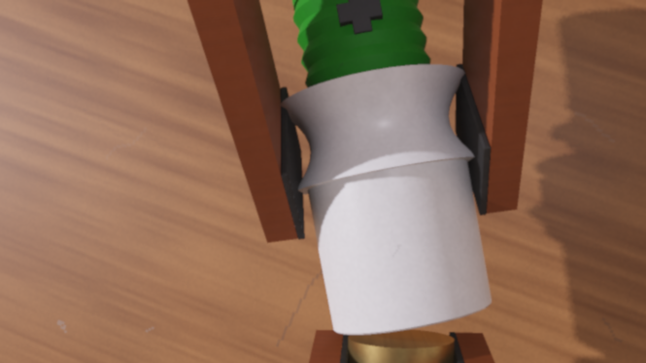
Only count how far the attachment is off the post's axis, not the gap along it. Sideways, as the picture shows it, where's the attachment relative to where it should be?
Too far right

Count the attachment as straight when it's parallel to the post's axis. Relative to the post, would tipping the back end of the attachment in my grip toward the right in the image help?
Yes
